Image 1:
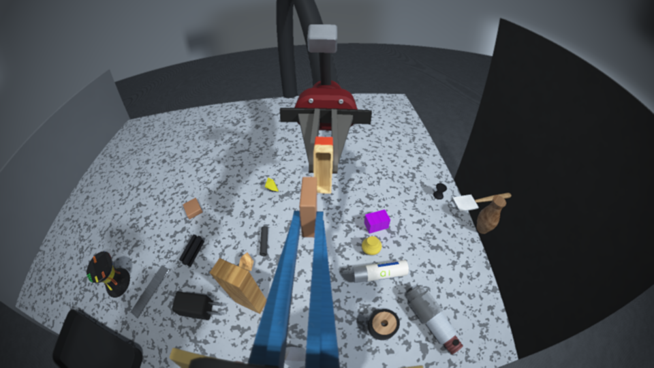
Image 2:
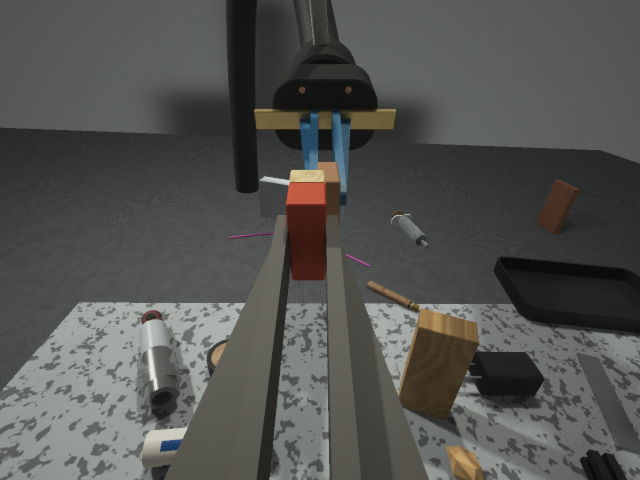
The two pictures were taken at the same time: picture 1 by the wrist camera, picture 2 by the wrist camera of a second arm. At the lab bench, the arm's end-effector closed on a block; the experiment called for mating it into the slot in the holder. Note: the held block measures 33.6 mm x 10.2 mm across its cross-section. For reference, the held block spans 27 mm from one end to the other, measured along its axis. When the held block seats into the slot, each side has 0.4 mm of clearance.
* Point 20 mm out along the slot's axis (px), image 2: (310, 185)
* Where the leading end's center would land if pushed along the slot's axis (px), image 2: (329, 229)
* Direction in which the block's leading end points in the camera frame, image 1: [0.02, -0.69, 0.73]
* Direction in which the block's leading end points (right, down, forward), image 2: [0.01, 0.54, -0.84]
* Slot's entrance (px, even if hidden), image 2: (309, 209)

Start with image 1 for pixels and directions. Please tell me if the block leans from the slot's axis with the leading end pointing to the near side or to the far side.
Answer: Near side

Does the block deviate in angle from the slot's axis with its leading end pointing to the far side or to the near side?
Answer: Near side
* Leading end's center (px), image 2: (328, 215)
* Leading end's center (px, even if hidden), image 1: (310, 193)
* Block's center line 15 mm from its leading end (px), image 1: (309, 209)
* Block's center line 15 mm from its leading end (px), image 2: (327, 201)
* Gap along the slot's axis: 11 mm
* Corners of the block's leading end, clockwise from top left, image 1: (302, 176), (316, 176), (316, 208), (304, 208)
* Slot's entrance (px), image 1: (322, 173)

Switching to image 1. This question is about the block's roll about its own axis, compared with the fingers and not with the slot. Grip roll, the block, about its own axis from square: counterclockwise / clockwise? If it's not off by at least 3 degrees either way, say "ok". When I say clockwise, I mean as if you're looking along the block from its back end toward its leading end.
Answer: ok
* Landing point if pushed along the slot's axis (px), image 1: (311, 185)

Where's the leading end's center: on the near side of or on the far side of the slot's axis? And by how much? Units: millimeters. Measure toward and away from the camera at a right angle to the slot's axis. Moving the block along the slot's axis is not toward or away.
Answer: 11 mm to the far side
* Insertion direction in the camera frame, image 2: [0.00, 0.65, -0.76]
